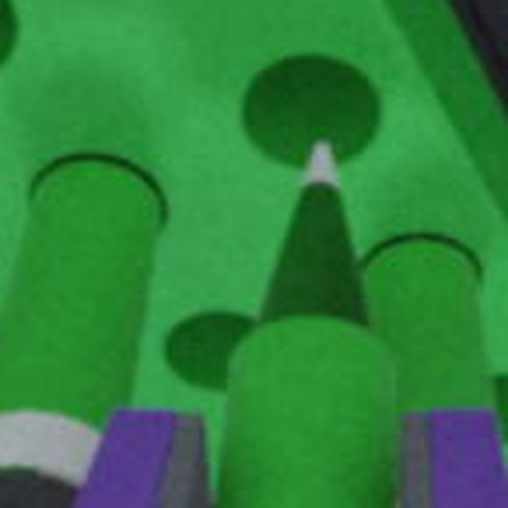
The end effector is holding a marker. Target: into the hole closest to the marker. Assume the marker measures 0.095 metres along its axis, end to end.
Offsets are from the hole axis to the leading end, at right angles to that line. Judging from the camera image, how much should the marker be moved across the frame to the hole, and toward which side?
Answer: 1.4 mm toward the left
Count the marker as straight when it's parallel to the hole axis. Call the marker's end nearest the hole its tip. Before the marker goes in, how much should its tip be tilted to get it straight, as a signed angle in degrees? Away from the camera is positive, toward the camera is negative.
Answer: +3°
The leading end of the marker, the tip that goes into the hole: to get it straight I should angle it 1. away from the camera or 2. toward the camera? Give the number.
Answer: 1
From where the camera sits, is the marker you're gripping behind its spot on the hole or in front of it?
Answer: Behind
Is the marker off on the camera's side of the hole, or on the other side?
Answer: the other side
